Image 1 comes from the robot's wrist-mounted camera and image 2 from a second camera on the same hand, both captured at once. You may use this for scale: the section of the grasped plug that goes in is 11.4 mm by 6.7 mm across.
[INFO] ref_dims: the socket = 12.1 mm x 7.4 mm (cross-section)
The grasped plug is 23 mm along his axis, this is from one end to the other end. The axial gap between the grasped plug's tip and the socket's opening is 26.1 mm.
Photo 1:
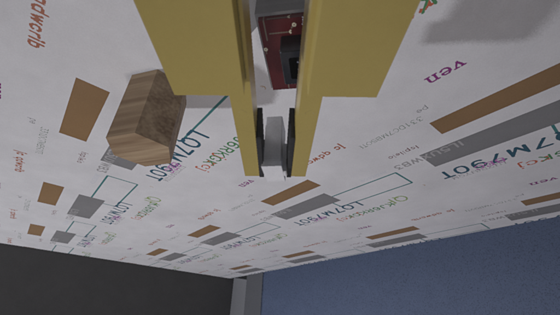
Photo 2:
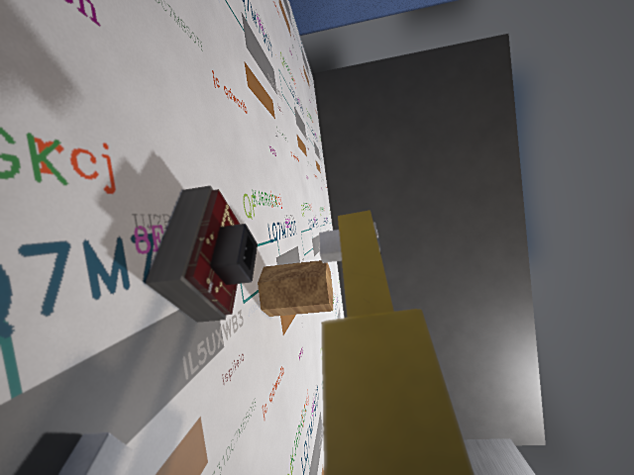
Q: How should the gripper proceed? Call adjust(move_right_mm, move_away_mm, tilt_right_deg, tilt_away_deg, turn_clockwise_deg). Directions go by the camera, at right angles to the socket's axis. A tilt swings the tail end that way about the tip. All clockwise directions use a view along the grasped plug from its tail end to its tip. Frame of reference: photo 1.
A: adjust(8.7, -6.8, 0, -1, -1)
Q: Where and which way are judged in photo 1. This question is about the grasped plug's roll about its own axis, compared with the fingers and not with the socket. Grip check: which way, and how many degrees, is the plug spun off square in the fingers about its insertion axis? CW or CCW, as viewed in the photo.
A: CCW 8.5°
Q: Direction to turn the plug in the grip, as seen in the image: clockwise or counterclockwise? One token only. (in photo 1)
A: clockwise
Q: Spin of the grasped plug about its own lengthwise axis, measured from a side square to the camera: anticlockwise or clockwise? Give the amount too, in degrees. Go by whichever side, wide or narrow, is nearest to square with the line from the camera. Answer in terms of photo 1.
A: Anticlockwise, 9.7°
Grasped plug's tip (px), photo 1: [276, 124]
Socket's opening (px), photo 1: [298, 68]
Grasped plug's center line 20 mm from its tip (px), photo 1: [274, 167]
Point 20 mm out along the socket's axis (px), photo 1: [298, 102]
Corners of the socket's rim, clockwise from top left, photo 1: [288, 58], [305, 56], [307, 78], [291, 79]
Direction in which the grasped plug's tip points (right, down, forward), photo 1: [0.03, -0.86, 0.51]
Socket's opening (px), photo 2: [249, 252]
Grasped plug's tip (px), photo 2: [320, 247]
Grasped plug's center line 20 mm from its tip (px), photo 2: [370, 241]
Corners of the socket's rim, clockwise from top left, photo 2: [247, 234], [254, 245], [250, 271], [242, 260]
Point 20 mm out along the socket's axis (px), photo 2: [300, 246]
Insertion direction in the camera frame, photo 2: [-0.98, 0.12, 0.14]
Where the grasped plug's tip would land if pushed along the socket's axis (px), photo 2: [259, 254]
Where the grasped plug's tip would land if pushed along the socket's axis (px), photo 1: [278, 79]
